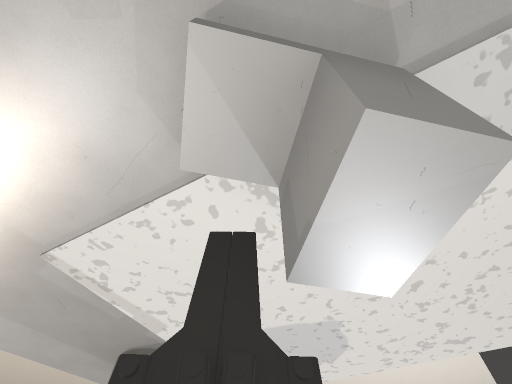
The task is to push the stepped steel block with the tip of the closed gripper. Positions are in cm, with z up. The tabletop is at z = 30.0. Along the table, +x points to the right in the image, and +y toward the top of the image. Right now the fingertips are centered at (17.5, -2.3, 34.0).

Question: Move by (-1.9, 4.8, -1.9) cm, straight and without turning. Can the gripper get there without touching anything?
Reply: Yes

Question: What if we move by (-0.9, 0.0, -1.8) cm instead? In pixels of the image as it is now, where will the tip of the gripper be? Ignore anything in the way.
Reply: (217, 219)
